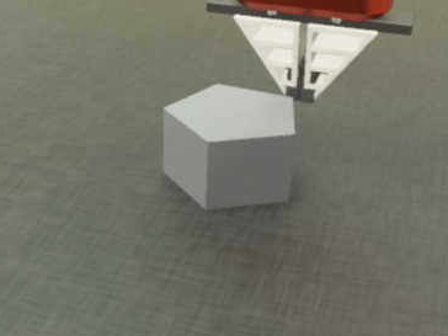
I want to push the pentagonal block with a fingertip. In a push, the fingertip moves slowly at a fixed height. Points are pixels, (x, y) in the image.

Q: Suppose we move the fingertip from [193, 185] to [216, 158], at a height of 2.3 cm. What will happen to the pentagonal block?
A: It slides along with almost no turn.
